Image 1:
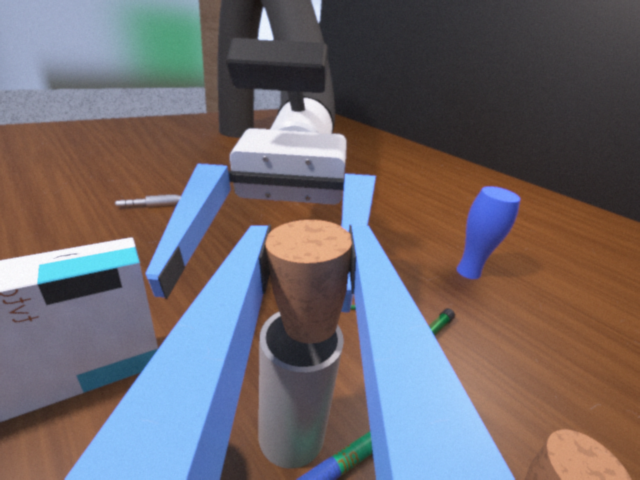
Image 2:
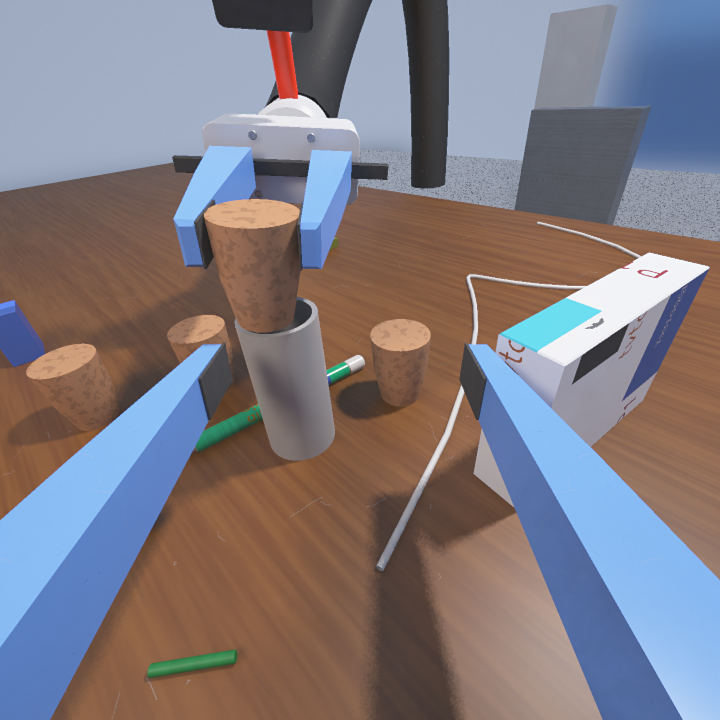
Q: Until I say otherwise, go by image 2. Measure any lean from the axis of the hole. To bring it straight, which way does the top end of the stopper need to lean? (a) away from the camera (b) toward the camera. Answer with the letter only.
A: a

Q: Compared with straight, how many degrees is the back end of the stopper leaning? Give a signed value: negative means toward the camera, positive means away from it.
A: -4°

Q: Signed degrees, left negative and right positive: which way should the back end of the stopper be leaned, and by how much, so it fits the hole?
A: -5°

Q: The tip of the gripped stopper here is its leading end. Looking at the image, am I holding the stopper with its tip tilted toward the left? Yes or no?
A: Yes

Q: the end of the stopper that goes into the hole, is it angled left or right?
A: left

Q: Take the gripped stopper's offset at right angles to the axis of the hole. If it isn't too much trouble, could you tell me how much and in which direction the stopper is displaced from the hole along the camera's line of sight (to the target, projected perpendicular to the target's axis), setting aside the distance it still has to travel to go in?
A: 4.9 mm toward the camera

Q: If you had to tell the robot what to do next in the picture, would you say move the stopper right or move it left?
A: I'd say move it right.

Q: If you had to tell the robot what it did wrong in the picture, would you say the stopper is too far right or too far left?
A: I'd say it's too far left.
